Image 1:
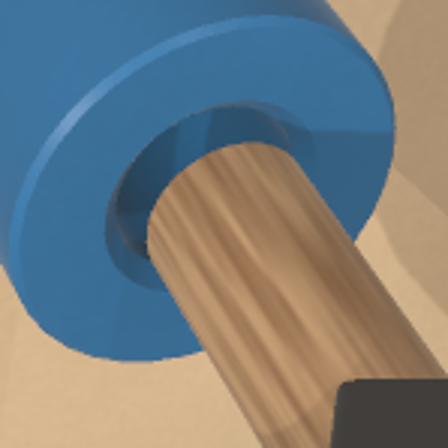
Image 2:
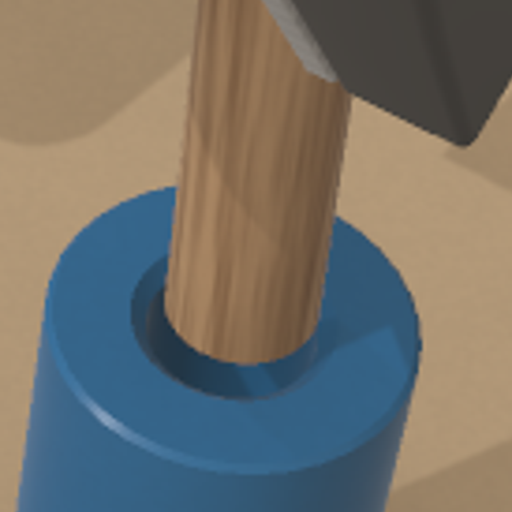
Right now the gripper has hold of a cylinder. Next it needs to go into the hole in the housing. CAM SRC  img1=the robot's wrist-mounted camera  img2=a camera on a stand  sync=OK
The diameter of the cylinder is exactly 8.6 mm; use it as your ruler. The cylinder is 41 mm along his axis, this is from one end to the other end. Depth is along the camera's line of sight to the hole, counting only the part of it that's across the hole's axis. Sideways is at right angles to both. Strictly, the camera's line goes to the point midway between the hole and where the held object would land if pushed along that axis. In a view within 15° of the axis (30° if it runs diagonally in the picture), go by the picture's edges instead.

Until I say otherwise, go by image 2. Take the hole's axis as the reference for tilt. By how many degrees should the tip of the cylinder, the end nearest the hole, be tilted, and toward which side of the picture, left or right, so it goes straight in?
2° to the left

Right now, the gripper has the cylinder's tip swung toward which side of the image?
Right
